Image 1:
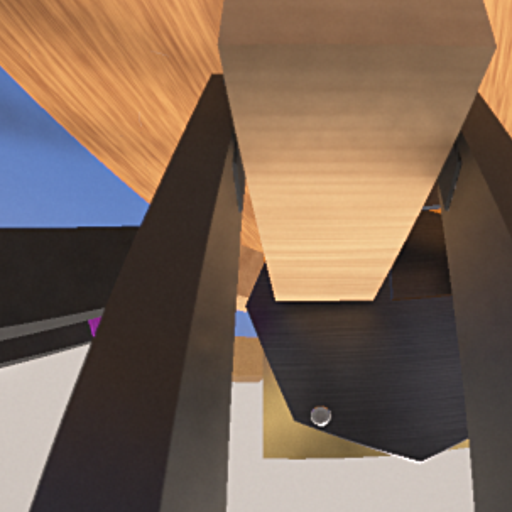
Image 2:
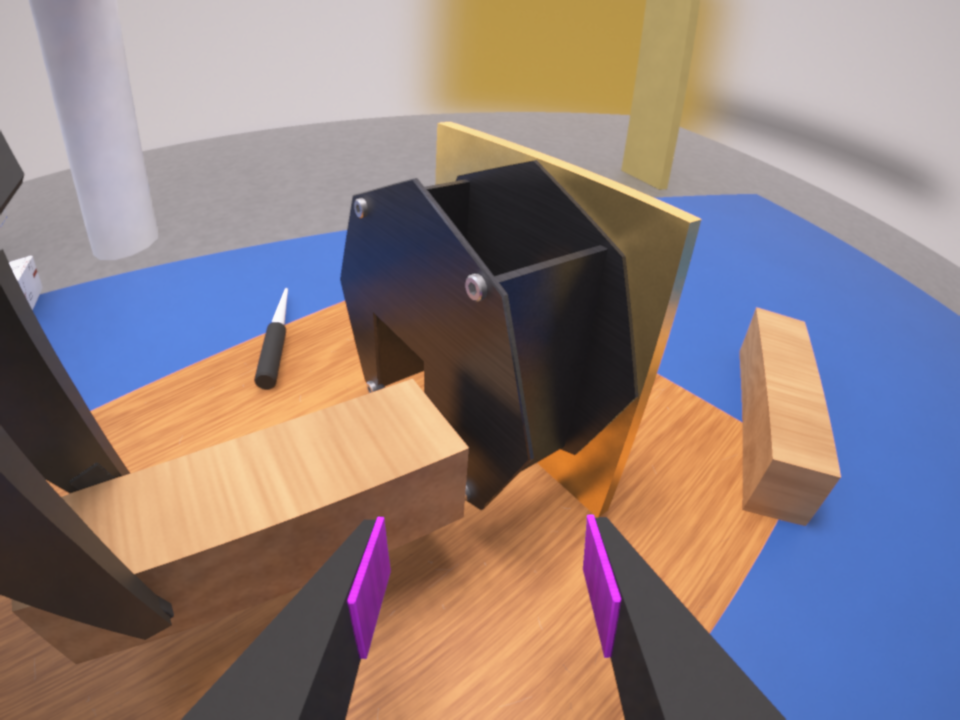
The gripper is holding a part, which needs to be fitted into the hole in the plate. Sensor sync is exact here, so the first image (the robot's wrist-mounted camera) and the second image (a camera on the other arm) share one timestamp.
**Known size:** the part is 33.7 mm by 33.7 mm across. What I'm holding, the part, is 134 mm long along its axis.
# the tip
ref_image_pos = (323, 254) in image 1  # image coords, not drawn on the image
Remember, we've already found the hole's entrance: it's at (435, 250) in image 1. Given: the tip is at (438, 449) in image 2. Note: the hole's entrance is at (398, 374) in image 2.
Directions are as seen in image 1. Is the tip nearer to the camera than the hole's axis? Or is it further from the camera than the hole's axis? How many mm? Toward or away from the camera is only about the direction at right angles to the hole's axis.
12.2 mm nearer
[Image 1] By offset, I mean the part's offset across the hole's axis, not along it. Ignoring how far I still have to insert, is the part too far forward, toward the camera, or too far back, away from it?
It's too far forward.
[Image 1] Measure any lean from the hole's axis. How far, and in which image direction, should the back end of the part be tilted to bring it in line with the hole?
4° to the left
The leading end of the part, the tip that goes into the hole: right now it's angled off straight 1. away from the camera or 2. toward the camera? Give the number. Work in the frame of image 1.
2
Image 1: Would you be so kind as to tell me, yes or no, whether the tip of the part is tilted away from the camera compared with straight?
No
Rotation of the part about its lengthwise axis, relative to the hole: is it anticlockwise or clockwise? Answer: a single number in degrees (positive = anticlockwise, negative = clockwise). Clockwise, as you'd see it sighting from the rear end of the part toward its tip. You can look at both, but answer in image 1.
-1
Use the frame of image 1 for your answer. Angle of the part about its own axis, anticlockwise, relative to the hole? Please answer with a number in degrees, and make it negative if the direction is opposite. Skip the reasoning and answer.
-1
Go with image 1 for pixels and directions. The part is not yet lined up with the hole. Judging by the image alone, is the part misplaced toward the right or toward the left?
Toward the left
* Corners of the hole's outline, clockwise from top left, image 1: (386, 211), (472, 204), (485, 289), (393, 298)
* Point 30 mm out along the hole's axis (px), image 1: (448, 222)
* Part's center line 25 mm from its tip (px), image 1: (326, 231)
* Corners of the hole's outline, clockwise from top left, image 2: (374, 315), (422, 361), (422, 434), (378, 385)
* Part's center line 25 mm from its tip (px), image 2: (366, 477)
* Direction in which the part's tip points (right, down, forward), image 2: [0.84, -0.28, 0.47]
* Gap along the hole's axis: 9.7 mm
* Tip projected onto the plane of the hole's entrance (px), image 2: (462, 437)
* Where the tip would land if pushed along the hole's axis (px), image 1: (325, 262)
